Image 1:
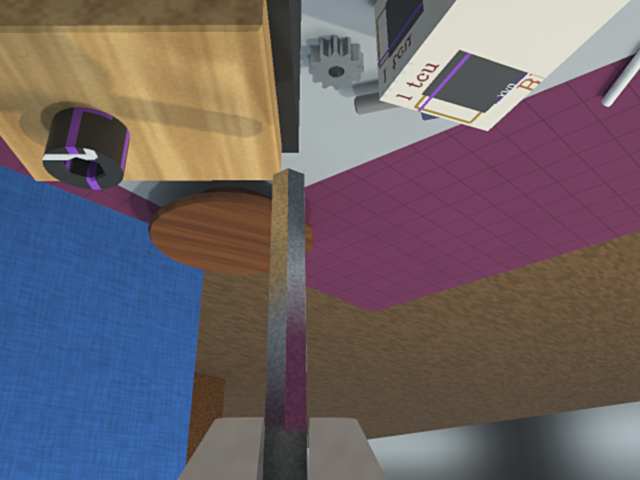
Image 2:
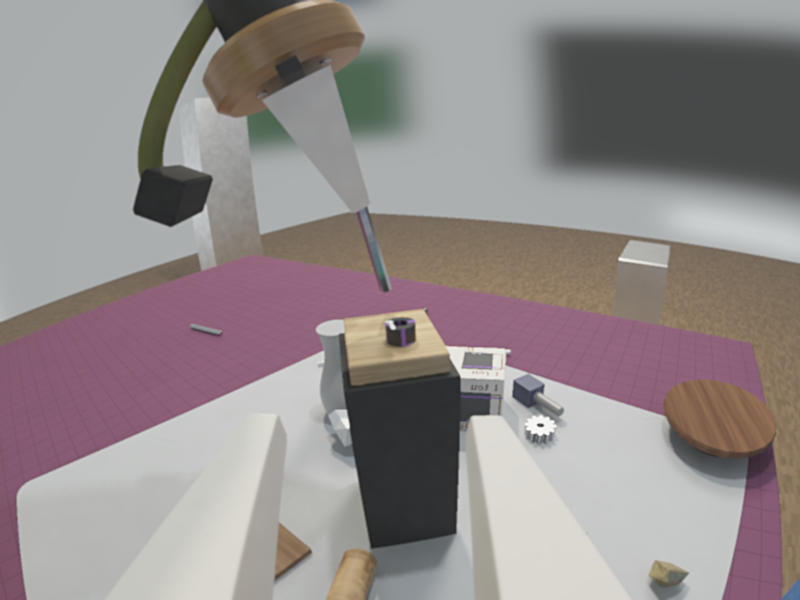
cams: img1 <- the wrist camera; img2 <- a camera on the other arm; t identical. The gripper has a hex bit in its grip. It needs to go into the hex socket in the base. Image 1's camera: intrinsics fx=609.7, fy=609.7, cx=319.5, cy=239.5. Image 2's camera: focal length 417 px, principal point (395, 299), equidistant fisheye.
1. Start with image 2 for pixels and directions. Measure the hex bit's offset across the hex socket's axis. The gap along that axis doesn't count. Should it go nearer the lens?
Yes

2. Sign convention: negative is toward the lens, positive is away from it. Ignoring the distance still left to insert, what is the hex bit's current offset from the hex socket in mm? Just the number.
36.2

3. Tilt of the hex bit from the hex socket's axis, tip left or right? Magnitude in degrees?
12° right

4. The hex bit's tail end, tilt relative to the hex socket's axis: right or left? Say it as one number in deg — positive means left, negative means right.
12

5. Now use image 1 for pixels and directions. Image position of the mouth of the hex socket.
(83, 169)

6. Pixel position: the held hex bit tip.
(289, 179)

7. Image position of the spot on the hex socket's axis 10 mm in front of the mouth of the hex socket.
(73, 219)

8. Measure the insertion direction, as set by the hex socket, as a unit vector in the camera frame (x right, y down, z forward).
[0.00, -0.89, 0.45]

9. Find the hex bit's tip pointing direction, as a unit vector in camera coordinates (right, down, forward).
[-0.02, -0.78, 0.62]

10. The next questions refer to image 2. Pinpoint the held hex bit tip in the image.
(386, 291)

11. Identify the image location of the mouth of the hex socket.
(400, 322)

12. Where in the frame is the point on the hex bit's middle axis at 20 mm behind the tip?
(375, 255)

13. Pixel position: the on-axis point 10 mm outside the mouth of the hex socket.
(398, 301)

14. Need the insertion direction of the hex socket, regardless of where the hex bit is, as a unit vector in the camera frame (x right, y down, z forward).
[0.07, 0.93, 0.35]

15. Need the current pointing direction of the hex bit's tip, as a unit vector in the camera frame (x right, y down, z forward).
[0.27, 0.90, 0.34]

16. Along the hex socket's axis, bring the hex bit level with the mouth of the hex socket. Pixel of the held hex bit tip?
(386, 295)

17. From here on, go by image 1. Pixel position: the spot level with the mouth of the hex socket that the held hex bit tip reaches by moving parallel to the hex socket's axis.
(289, 166)
